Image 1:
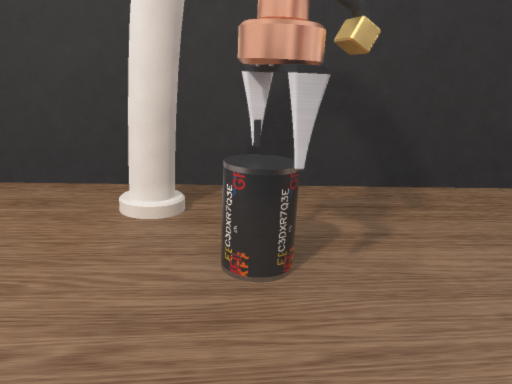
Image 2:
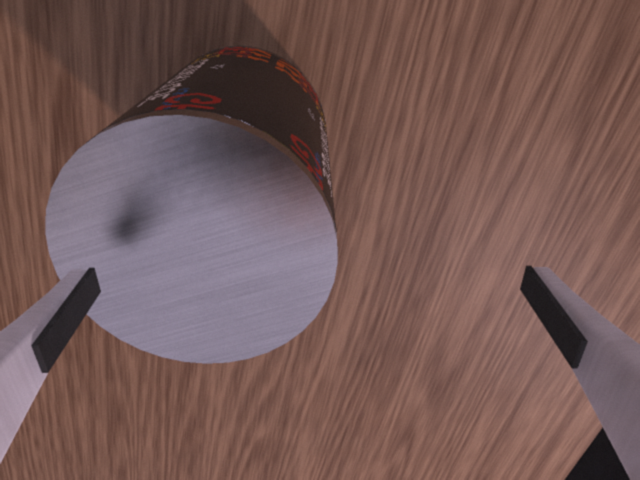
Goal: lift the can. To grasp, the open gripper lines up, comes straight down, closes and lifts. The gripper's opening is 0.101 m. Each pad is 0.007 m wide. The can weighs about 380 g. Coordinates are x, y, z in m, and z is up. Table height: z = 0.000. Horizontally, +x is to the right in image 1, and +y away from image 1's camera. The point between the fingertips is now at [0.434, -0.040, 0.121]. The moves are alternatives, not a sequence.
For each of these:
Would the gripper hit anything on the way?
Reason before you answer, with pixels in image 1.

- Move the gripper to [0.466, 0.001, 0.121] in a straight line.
Path of the gripper's tip: [274, 155] to [305, 149]
Height above the table: 0.121 m to 0.121 m
Nothing is in the way.
Answer: No.

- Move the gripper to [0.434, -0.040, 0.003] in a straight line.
Path of the gripper's tip: [274, 155] to [267, 275]
Height above the table: 0.121 m to 0.003 m
After 0.012 m, a finger hits the can at [258, 157].
Answer: Yes.

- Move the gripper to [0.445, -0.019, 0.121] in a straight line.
Path of the gripper's tip: [274, 155] to [285, 152]
Height above the table: 0.121 m to 0.121 m
Nothing is in the way.
Answer: No.

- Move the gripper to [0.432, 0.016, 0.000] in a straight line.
Path of the gripper's tip: [274, 155] to [263, 254]
Height above the table: 0.121 m to 0.000 m
After 0.013 m, a finger hits the can at [258, 156].
Answer: Yes.

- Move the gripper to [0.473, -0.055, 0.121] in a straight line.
Path of the gripper's tip: [274, 155] to [320, 161]
Height above the table: 0.121 m to 0.121 m
Nothing is in the way.
Answer: No.
